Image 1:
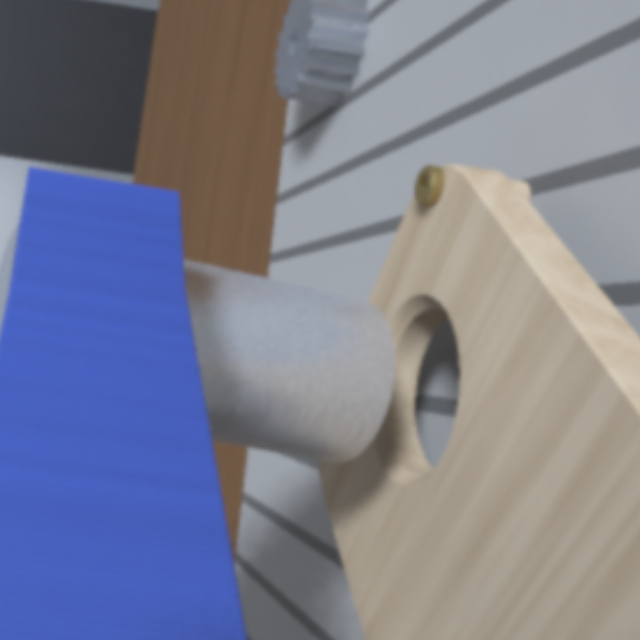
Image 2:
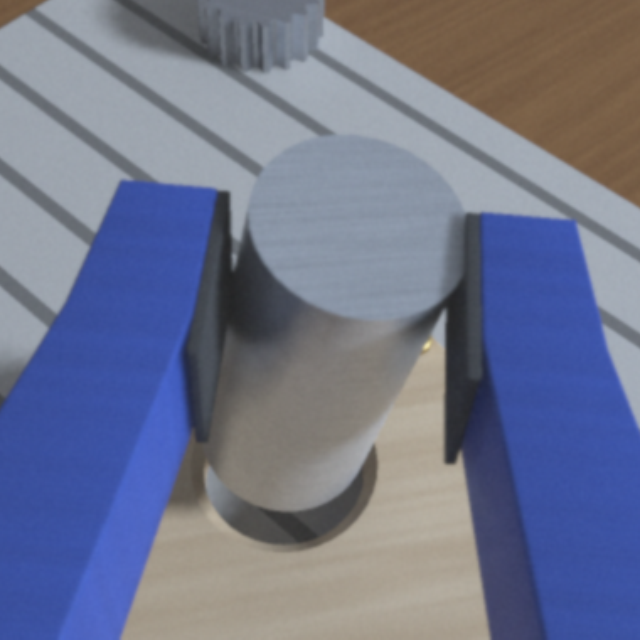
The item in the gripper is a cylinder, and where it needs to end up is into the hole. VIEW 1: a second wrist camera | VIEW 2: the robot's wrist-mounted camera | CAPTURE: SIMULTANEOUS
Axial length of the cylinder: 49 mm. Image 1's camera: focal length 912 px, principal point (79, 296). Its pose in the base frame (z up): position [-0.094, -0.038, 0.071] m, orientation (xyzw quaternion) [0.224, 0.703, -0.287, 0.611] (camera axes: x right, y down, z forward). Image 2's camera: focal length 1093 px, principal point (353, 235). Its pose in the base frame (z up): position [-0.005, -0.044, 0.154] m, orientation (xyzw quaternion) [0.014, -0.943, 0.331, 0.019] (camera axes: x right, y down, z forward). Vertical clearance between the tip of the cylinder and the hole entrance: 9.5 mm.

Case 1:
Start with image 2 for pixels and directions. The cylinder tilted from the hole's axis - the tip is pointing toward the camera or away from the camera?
away
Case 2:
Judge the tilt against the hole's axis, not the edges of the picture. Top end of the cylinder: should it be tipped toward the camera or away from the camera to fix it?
away
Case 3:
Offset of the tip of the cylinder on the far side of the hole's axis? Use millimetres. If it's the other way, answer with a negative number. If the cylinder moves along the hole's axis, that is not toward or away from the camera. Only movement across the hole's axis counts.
0.0
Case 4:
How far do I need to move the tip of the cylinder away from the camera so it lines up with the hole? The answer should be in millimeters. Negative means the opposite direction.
0.0
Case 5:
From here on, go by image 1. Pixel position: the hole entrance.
(410, 388)
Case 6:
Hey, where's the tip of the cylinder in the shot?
(344, 380)
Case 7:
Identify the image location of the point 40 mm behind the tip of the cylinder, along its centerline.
(67, 324)
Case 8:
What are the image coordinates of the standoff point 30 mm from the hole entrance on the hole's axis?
(199, 362)
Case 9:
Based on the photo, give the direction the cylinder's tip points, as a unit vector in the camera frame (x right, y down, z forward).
[0.95, 0.20, 0.24]
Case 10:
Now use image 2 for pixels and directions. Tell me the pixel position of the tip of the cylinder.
(284, 430)
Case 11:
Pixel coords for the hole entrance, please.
(284, 462)
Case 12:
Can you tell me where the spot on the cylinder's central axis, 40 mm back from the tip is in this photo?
(344, 268)
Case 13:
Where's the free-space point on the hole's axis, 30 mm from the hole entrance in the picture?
(283, 347)
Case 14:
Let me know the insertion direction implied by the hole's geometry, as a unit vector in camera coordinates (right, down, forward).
[-0.05, 0.62, 0.78]
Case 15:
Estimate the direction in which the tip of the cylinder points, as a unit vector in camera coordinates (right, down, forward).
[-0.21, 0.57, 0.79]
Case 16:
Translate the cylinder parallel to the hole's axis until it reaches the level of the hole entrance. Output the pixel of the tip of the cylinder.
(284, 462)
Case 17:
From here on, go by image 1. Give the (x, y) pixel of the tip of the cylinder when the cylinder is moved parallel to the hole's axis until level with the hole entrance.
(410, 388)
